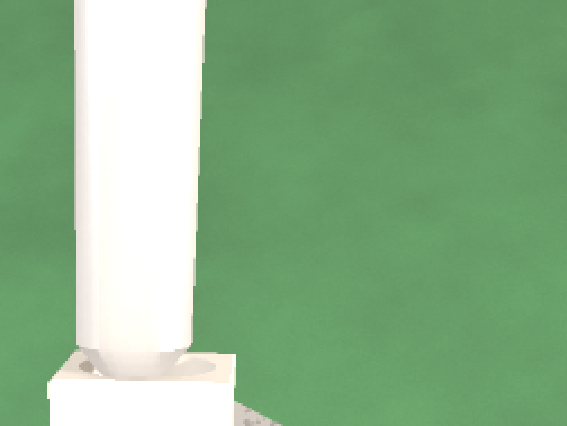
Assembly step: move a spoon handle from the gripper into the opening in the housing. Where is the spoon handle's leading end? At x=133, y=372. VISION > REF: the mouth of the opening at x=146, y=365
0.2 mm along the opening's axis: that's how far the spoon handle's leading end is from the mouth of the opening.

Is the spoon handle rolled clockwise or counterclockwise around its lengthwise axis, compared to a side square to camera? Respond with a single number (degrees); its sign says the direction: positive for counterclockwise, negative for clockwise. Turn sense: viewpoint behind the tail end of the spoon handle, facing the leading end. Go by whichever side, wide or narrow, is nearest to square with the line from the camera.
-6
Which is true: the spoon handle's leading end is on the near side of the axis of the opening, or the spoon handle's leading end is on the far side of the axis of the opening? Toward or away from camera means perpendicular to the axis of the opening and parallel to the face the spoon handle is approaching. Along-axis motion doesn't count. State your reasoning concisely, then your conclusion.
Leading end at x=133, y=372, opening at x=146, y=365
Gap along the axis ≈ 0.2 mm
Pushed straight in, it lands at x=133, y=373
Its miss has a component of 7.6 px to the near side
Scale that way ≈ 1.52 px/mm
Offset = 7.6 / 1.52 = 5.0 mm
=> near side
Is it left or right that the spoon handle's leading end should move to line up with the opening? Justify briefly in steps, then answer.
Leading end at x=133, y=372, opening at x=146, y=365
Gap along the axis ≈ 0.2 mm
Pushed straight in, it lands at x=133, y=373
Its miss has a component of 13.7 px left
Scale that way ≈ 7.12 px/mm
Offset = 13.7 / 7.12 = 1.9 mm
=> right
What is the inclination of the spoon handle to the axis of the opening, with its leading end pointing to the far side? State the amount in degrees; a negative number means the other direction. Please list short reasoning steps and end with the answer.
If it were straight, the spoon handle would be seen about 78° from end-on
It's seen about 78° from end-on
Its tail end leans 78 - 78 = 0°
=> 0
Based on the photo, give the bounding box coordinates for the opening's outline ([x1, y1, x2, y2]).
[79, 354, 215, 377]
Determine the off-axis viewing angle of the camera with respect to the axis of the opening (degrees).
78
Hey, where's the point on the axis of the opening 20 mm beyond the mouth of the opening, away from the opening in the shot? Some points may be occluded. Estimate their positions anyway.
x=149, y=216
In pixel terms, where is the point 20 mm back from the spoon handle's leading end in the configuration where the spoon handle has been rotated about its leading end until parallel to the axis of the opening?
x=135, y=218
